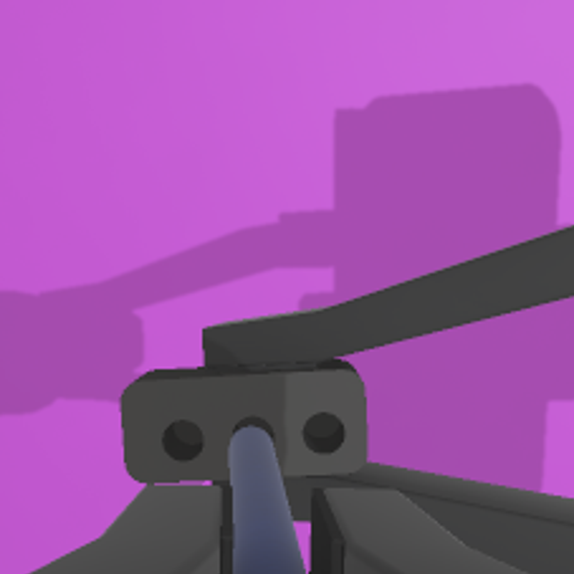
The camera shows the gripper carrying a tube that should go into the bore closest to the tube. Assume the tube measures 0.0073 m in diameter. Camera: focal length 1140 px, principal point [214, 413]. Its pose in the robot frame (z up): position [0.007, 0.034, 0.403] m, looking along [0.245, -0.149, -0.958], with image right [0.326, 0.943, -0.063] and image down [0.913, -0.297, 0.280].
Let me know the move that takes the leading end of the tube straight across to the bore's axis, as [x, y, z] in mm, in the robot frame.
[0.0, -0.1, 0.0]
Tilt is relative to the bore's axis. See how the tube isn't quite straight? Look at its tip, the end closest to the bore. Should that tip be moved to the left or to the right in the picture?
Right
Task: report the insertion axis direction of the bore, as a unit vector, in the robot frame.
[0.15, -0.05, -0.99]
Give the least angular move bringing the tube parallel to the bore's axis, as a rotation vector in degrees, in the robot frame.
[3, 0, 0]
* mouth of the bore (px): [253, 437]
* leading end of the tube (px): [251, 448]
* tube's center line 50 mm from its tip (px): [259, 508]
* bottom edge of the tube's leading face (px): [251, 469]
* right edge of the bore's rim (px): [274, 437]
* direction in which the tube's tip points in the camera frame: [0.01, -0.12, 0.99]
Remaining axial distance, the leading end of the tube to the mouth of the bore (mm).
Unclear when looking along the axis: probably 9 to 30 mm. A look from the side would help.
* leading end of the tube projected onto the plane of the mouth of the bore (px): [253, 437]
